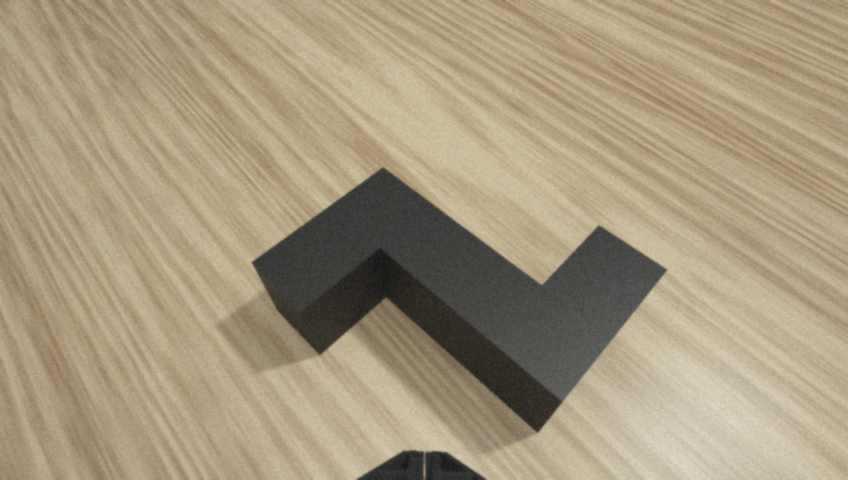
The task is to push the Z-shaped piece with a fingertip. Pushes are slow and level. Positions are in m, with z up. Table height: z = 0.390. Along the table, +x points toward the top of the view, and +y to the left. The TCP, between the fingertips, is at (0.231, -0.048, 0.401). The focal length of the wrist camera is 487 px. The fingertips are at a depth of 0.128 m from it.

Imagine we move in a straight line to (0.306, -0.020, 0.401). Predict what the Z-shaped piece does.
It slides, and turns clockwise by about 25° (seen from above).

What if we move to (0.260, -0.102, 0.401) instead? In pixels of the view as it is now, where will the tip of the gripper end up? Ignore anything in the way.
(605, 354)

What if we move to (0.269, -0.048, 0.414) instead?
(424, 307)
